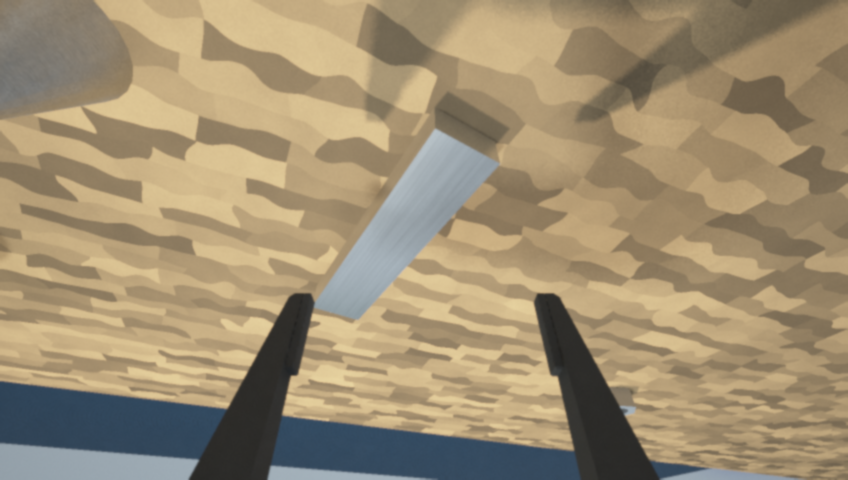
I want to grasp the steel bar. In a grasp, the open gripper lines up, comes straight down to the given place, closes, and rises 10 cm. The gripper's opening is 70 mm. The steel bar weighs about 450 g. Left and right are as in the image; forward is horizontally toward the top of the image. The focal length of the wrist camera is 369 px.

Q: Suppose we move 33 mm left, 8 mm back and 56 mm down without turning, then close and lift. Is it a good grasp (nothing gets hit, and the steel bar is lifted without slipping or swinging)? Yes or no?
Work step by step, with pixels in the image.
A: Open fingertips: [268, 199] and [429, 199]
Their height above the table: 9 mm
Way in: a finger hits the steel bar at [434, 204].
Answer: No
